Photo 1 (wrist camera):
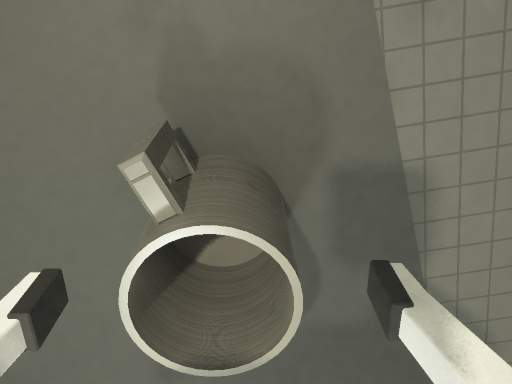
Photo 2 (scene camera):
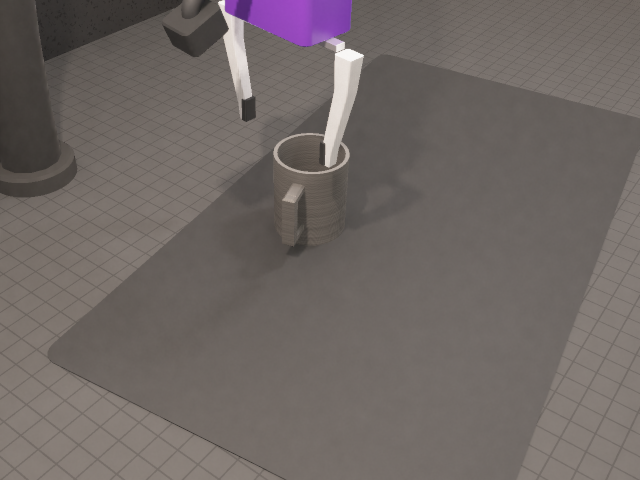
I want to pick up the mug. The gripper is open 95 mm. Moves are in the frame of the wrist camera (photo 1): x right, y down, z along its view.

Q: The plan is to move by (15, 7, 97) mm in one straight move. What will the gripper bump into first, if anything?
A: The mug

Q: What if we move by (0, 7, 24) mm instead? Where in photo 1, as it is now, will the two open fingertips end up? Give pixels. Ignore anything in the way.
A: (95, 289) and (350, 282)

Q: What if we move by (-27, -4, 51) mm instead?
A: (55, 250) and (275, 245)
